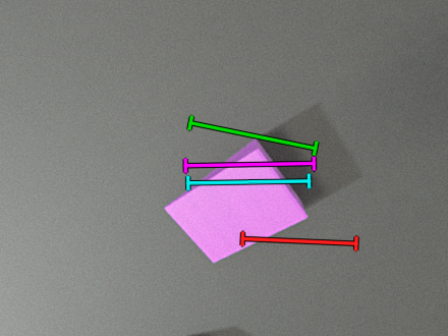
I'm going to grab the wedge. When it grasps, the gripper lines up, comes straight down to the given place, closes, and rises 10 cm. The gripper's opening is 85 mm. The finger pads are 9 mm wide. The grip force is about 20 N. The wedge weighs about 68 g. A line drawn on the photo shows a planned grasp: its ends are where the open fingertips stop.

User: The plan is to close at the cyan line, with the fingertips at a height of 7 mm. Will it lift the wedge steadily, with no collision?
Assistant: No.
